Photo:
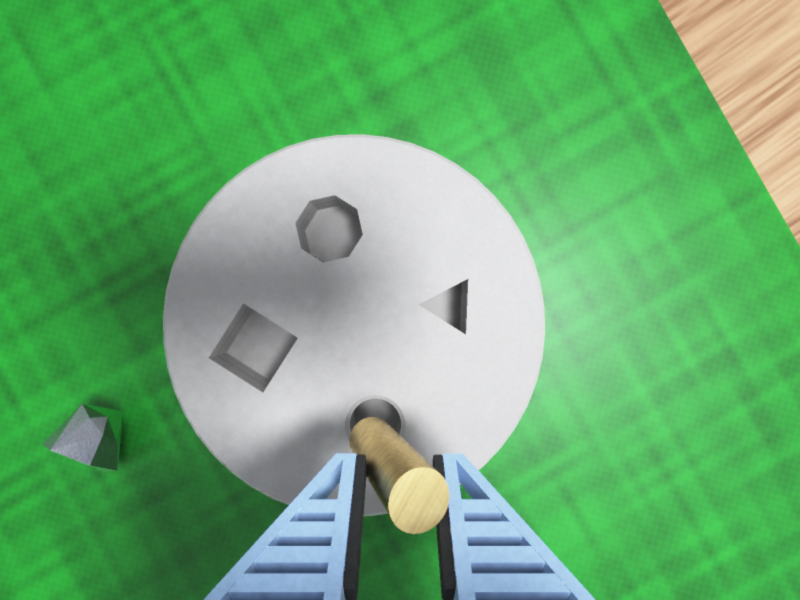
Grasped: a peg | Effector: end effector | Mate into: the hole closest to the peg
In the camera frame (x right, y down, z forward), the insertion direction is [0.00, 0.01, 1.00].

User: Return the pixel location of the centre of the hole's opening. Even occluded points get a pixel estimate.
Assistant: (375, 425)
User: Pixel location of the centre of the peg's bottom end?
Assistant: (371, 439)
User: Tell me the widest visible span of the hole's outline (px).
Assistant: 52 px
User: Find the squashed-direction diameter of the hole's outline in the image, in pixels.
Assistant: 51 px
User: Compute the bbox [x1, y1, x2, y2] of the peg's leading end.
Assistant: [349, 417, 392, 461]
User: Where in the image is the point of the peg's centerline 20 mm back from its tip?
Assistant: (395, 470)
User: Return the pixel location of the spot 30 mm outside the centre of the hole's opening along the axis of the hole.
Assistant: (366, 473)
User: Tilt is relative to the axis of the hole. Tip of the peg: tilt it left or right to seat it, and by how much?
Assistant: Right by 17°
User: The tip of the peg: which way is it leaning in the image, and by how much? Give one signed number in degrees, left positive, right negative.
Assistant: 17°
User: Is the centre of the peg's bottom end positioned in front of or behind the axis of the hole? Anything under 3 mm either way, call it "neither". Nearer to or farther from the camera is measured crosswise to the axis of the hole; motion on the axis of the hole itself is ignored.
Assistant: neither
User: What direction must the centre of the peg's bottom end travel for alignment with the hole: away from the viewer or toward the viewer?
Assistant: toward
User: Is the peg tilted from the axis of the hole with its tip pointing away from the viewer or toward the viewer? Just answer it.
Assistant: away
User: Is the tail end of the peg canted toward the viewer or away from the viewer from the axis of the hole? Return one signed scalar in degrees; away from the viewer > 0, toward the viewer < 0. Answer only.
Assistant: -5
